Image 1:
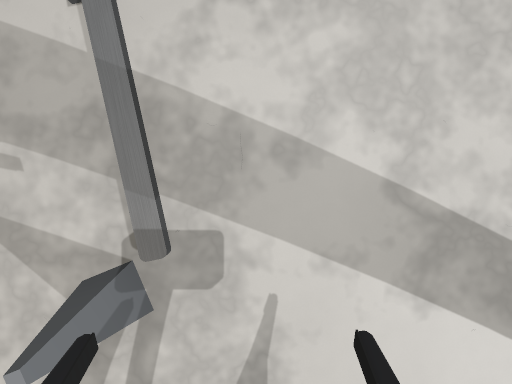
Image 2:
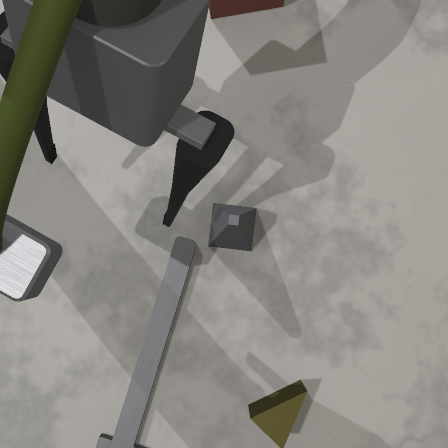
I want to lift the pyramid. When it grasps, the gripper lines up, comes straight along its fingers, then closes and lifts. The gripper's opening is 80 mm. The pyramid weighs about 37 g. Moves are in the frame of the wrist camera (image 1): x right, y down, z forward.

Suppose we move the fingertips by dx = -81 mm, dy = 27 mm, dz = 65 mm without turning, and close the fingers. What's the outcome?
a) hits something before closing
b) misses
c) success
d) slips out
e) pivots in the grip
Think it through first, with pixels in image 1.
Open fingertips: [3, 332] and [157, 331]
Their height above the table: 35 mm
Way in: clear.
The fingers overlap it by 21 mm from their tips.
Width at the pads: 24 mm
Once gripped, the pads press on it about 15° from head-on.
Weight: about 37 g
Center of mass: [97, 312]
The pads can hold that.
Answer: c

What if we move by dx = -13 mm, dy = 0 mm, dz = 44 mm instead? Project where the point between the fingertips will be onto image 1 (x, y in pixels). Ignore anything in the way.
[205, 292]

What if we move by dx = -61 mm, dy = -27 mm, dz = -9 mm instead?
[3, 257]

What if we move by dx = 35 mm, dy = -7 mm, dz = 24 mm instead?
[320, 290]

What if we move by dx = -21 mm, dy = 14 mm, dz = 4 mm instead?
[161, 374]
